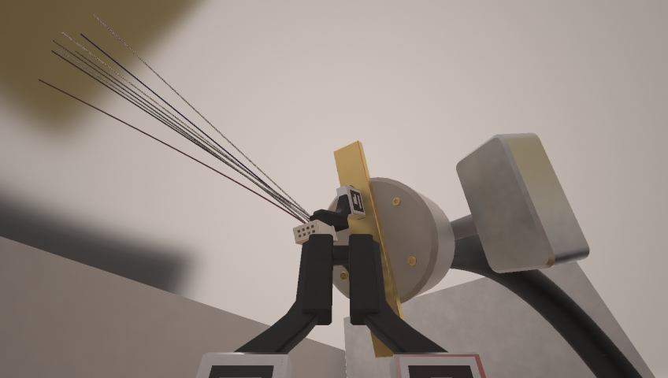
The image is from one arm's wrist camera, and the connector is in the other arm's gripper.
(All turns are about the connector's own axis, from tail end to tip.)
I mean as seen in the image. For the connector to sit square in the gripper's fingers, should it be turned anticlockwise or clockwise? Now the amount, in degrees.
clockwise, 4.6 deg
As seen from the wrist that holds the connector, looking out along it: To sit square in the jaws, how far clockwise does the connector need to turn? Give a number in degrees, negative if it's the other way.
-4.6
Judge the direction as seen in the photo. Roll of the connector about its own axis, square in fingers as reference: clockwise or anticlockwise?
anticlockwise
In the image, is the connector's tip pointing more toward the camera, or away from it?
toward
